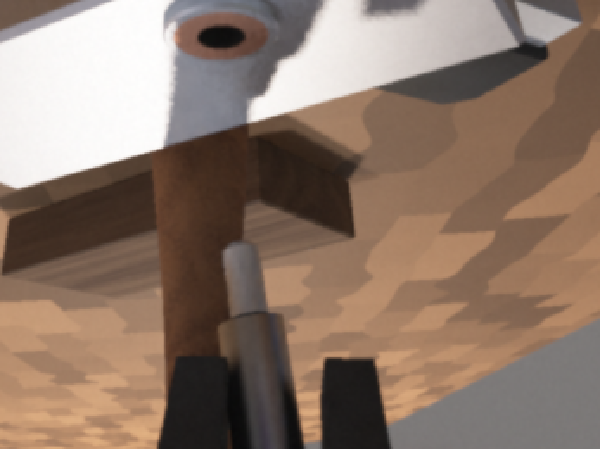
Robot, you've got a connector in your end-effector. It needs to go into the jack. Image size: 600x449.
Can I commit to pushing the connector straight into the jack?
Not yet. Tilt the connector's tail end 6° to the left, pivoting on its leading end. Shift the connector 0.0015 m to the left and 0.0385 m nearer to the camera. Then guide it straight in.
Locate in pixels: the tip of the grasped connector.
(240, 244)
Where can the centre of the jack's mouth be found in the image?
(221, 37)
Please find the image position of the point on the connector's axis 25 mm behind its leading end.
(266, 433)
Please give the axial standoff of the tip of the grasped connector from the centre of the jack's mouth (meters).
0.0139 m
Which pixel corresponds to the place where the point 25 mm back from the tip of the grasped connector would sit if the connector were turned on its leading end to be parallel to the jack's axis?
(247, 436)
